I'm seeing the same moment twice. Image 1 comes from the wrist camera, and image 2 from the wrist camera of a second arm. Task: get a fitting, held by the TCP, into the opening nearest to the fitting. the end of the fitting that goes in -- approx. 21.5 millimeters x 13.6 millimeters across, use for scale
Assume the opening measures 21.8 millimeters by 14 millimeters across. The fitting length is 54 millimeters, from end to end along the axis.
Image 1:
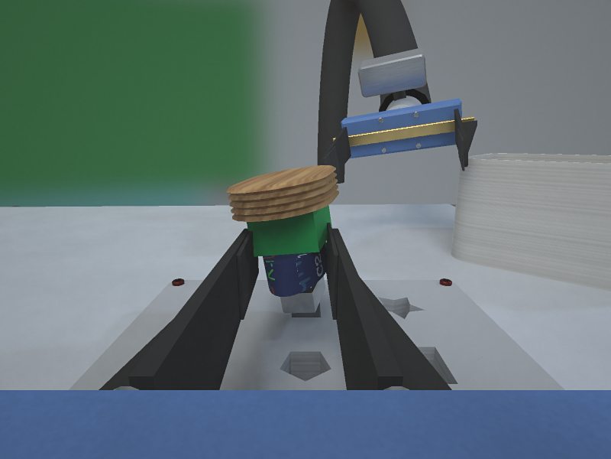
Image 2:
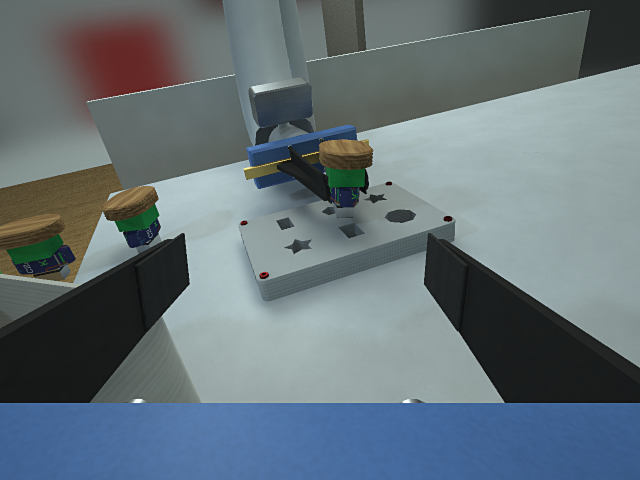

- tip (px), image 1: (305, 301)
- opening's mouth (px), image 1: (305, 306)
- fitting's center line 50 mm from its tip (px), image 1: (285, 186)
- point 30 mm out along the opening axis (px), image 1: (305, 245)
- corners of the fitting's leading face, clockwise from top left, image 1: (297, 291), (324, 290), (315, 312), (284, 313)
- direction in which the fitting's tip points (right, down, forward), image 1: [0.16, 0.95, 0.25]
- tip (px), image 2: (343, 213)
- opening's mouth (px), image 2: (351, 230)
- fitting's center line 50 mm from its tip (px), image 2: (345, 151)
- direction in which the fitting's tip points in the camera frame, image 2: [0.00, 0.90, 0.43]
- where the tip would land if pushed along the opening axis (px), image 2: (344, 223)
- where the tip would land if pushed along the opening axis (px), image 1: (305, 321)
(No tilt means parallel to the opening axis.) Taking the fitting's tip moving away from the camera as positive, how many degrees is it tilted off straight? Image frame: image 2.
-4°
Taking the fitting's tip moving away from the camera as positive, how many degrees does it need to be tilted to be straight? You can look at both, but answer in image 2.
4°
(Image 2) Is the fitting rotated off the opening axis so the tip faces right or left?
left
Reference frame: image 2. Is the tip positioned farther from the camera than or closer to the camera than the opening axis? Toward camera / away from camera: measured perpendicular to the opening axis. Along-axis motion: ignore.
farther
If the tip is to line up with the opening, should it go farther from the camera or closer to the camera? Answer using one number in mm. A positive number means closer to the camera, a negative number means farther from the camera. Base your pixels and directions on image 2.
13.3
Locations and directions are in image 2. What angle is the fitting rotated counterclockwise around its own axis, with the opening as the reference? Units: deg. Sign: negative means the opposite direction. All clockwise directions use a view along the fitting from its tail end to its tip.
-14
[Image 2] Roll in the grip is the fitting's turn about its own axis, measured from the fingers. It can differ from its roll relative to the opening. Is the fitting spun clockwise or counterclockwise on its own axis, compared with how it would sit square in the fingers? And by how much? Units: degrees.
clockwise, 14°
